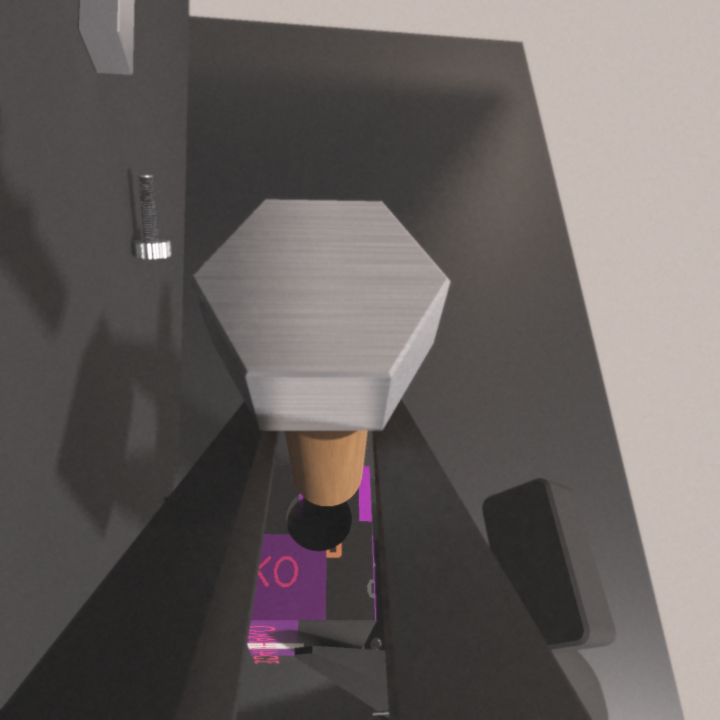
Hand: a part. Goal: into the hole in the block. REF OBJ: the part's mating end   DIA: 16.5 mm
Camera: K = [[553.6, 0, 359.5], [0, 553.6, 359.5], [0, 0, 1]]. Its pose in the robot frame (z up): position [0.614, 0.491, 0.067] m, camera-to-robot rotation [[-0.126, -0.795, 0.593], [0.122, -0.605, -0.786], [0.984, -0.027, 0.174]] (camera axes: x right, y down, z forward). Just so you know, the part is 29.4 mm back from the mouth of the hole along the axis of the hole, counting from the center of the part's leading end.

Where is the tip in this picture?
(327, 472)
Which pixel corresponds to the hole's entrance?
(319, 518)
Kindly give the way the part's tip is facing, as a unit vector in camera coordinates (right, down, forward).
[-0.04, 0.52, 0.85]
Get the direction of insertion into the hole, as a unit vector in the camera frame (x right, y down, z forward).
[-0.10, 0.60, 0.79]
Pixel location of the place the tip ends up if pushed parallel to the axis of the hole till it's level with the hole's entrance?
(322, 518)
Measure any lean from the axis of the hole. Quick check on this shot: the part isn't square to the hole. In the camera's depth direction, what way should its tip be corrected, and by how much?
Toward the camera, 6°
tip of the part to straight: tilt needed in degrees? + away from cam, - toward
-6°
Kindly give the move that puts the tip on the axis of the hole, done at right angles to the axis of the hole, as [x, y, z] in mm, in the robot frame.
[0.1, 0.0, -0.9]
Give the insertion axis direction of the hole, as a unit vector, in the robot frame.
[0.00, -1.00, 0.02]
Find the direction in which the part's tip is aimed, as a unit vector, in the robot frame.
[0.09, -0.99, 0.10]
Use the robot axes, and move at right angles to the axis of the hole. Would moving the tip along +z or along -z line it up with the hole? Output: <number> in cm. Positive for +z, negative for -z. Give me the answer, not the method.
-0.1
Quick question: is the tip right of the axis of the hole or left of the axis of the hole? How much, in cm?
right, 0.1 cm
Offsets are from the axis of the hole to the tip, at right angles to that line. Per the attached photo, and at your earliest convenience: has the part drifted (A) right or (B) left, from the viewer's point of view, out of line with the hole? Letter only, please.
A
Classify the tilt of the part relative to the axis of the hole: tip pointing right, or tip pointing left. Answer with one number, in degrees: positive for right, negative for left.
3
